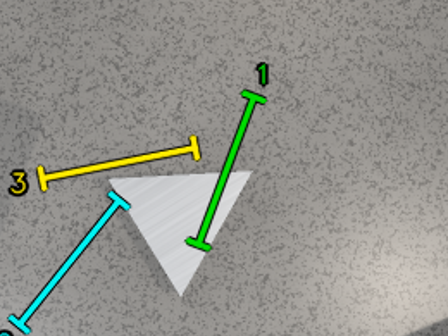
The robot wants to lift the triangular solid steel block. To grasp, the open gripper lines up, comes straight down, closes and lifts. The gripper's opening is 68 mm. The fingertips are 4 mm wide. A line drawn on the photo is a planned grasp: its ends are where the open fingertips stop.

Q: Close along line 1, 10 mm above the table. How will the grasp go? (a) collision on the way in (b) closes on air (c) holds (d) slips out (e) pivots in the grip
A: a
